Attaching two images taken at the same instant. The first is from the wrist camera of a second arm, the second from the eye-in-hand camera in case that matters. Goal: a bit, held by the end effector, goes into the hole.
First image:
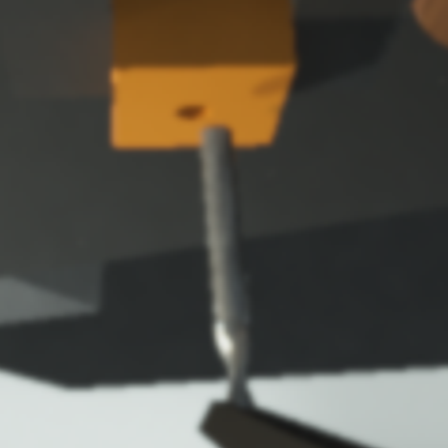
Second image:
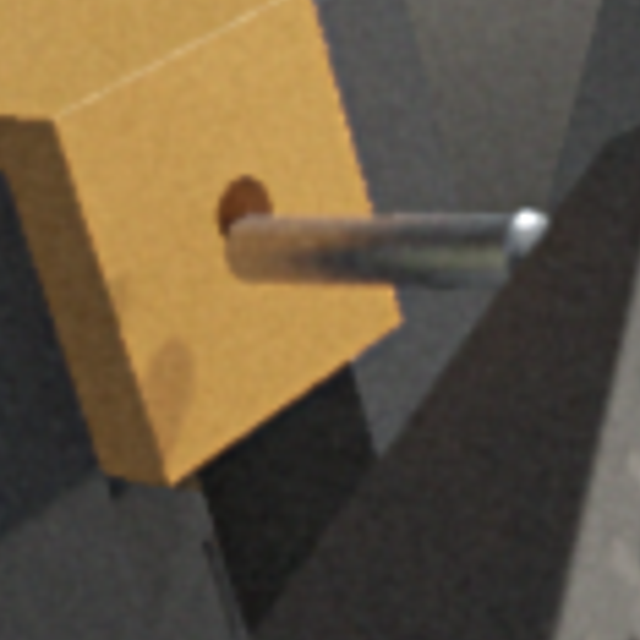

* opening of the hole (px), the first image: [192, 112]
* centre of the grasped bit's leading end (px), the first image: [216, 128]
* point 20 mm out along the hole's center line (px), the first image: [199, 264]
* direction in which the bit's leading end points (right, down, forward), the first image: [-0.07, -0.98, 0.17]
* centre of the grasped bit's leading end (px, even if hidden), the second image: [247, 250]
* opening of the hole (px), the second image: [244, 213]
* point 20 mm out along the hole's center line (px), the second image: [489, 236]
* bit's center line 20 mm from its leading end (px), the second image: [476, 251]
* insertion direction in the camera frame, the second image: [-0.76, -0.01, 0.65]
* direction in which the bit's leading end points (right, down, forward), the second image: [-0.71, 0.06, 0.70]
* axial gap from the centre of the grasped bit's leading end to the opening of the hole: 3 mm
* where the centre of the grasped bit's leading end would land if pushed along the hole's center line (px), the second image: [217, 247]
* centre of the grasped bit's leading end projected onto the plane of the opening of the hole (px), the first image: [215, 108]

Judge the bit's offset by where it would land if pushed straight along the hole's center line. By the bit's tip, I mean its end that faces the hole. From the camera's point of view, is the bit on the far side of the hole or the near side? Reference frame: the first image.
The near side

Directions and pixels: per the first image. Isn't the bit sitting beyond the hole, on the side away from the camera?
No

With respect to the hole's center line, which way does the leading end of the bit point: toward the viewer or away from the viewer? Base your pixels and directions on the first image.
toward

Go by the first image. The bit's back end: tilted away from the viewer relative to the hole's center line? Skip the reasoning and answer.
yes

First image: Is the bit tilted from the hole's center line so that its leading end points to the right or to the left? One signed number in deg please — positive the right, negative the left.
-2

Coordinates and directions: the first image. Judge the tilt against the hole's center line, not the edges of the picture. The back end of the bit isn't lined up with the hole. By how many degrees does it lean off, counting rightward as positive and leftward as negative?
+2°
